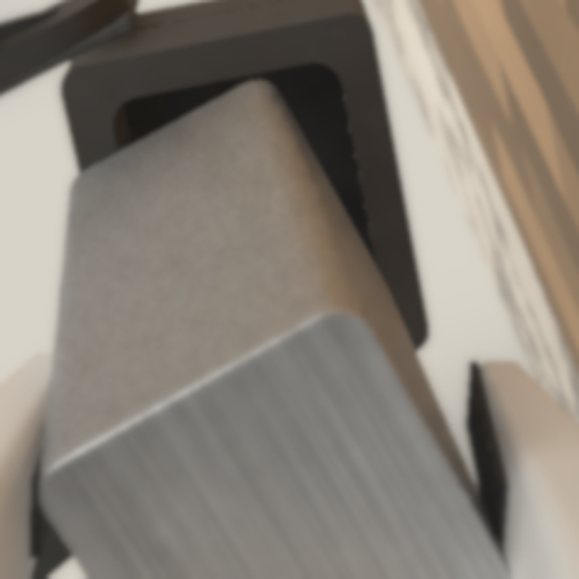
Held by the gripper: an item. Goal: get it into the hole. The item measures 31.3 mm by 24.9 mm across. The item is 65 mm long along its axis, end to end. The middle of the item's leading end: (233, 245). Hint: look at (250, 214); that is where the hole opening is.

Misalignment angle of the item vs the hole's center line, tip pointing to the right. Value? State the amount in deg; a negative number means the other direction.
-4.6
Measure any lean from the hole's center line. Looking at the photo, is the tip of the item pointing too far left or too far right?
It's pointing too far left.
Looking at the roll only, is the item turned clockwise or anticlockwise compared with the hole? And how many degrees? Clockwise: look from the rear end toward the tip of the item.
16.9° anticlockwise
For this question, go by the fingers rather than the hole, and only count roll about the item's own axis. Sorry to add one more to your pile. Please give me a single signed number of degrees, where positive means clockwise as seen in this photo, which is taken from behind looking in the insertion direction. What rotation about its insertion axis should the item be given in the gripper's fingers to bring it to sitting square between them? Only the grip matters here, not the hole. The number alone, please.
30.4
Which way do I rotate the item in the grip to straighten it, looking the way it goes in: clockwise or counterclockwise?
clockwise
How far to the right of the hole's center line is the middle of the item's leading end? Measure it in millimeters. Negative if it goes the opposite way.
-1.8
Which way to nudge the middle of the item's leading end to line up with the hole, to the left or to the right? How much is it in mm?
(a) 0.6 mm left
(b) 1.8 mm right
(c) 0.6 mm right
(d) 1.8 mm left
b
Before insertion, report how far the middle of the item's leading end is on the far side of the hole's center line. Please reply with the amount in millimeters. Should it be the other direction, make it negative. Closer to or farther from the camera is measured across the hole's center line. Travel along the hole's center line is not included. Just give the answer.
1.0
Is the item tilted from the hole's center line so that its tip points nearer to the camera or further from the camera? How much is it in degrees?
0.3° further
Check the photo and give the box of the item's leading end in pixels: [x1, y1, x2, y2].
[59, 71, 397, 415]
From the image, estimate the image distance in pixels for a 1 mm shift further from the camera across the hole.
8.3
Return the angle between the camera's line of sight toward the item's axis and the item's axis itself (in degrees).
20.2
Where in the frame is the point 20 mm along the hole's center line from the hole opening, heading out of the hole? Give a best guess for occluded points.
(250, 278)
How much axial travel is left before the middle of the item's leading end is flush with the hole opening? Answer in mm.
7.6 mm
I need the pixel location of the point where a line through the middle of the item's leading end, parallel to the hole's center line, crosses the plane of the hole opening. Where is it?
(234, 223)
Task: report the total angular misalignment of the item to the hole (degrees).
4.6
